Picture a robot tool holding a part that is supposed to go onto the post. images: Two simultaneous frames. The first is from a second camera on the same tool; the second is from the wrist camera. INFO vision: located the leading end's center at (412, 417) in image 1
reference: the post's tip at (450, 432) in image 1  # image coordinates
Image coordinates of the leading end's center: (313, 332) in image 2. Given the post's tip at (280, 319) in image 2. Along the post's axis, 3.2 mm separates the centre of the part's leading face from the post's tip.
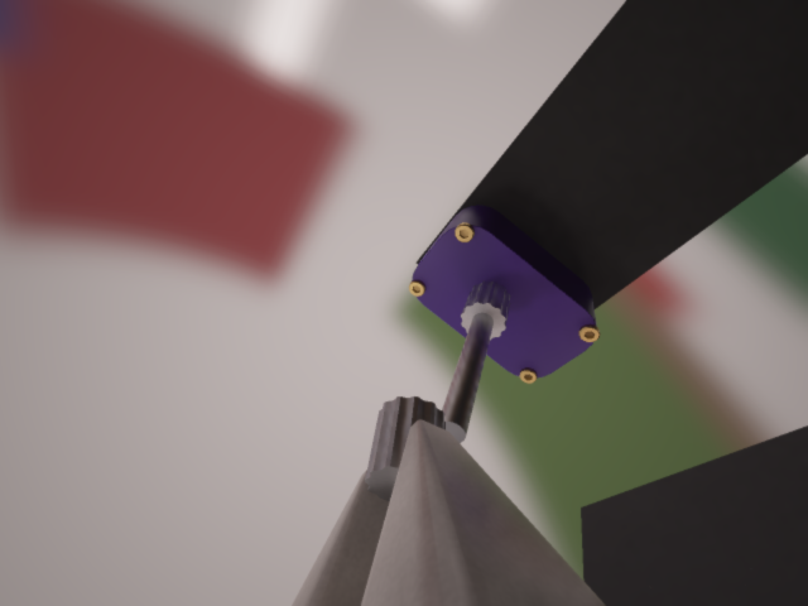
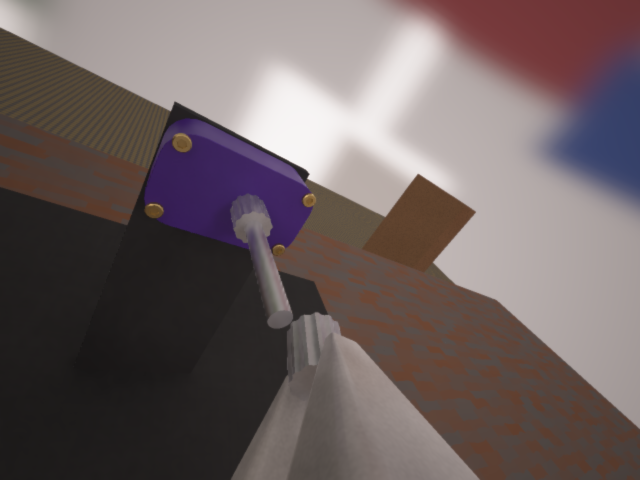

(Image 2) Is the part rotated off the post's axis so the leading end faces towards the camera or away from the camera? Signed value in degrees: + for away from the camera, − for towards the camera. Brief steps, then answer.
Leading end at (313, 332)
10 mm back along its center line: (317, 361)
If it were straight, that would be at (325, 362)
The difference has a component of 2.7 px towards the camera
At about 2.03 px/mm, that's 2.7 / 2.03 = 1.3 mm
Its back end leans asin(1.3 / 10) = 7° that way, so its leading end points away from the camera
So: 7
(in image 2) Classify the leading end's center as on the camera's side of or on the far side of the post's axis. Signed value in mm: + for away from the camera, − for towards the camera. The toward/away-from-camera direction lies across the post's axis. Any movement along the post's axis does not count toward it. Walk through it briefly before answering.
Image 2: leading end at (313, 332), post at (280, 319)
Image 1: leading end at (412, 417), post at (450, 432)
Let g be the gap along the axis, d the offset away from image 2's camera, and s the offset to the right in image 2
s ≈ 7.6 mm
In image 2 it looks 6.5 mm out along the axis: 0.77 g + 0.63 d - 0.04 s = 6.5
In image 1 it looks -0.3 mm out along the axis: 0.78 g - 0.61 d + 0.18 s = -0.3
Solving: g = 3.2 mm, d = 6.9 mm
So: 6.9
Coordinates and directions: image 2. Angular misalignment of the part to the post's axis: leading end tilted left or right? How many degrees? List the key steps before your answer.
Leading end at (313, 332)
10 mm back along its center line: (317, 361)
If it were straight, that would be at (325, 362)
The difference has a component of 7.4 px left
At about 3.83 px/mm, that's 7.4 / 3.83 = 1.9 mm
Its back end leans asin(1.9 / 10) = 11° that way, so its leading end points right
So: 11° right
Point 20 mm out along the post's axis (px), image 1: (427, 512)
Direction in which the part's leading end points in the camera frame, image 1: [0.12, -0.60, 0.79]
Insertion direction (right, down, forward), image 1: [0.33, -0.50, 0.80]
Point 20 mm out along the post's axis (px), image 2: (300, 385)
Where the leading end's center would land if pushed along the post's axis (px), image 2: (310, 323)
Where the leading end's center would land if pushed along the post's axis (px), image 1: (416, 407)
